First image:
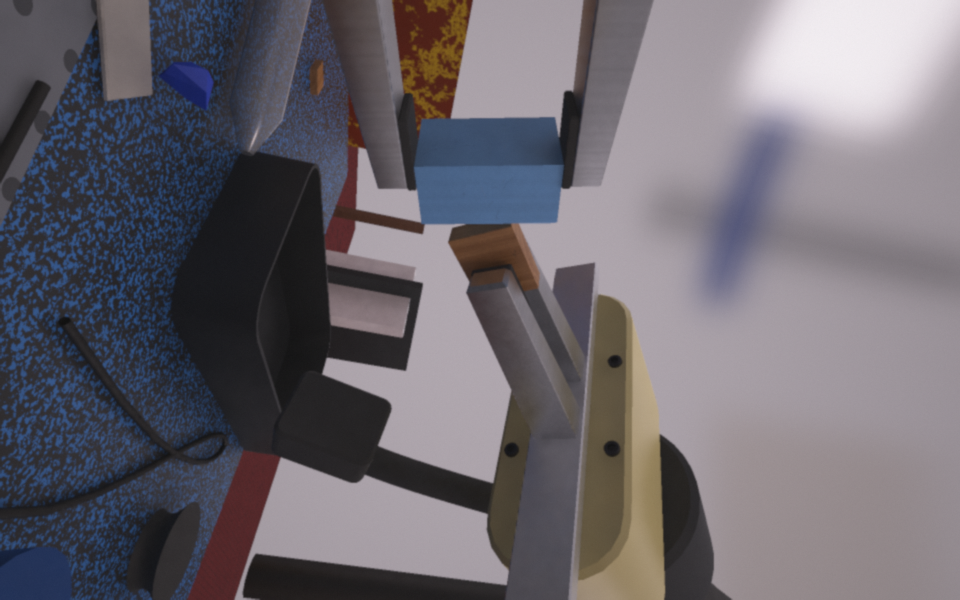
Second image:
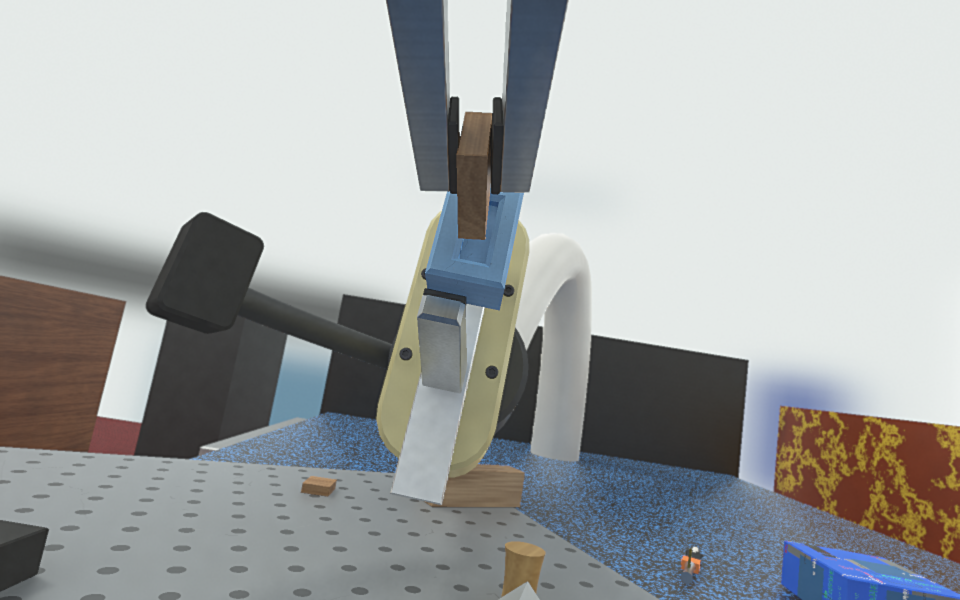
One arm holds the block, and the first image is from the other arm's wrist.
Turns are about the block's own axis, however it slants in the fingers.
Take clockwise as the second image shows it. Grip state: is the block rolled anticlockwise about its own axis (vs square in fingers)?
no
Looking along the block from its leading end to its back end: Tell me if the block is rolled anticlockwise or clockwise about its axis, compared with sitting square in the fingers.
anticlockwise
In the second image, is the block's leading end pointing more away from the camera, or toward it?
away
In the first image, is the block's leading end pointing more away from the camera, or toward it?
toward
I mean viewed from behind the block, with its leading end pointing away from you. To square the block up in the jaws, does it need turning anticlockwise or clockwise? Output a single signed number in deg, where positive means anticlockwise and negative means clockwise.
4
